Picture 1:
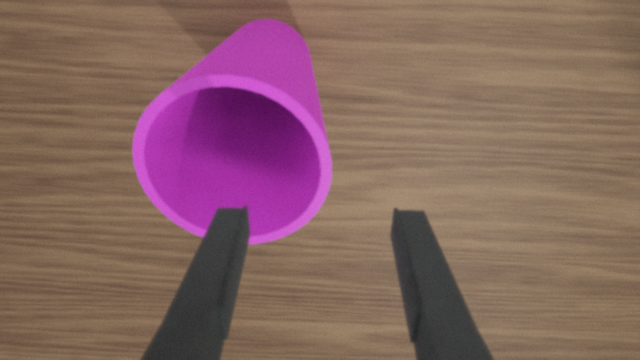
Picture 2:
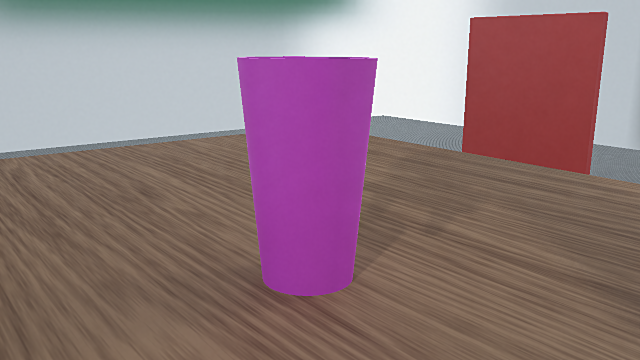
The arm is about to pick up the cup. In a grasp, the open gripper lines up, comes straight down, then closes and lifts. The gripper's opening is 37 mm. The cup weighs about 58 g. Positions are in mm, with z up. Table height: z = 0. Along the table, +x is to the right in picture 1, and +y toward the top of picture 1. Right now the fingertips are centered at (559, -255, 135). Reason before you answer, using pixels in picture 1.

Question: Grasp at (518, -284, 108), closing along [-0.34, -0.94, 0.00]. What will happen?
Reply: Open fingertips: (194, 271) and (216, 195)
Their height above the table: 108 mm
Way in: clear.
Between the pads: nothing. They close 3 mm short of it.
Answer: The fingers miss it, and close on air.
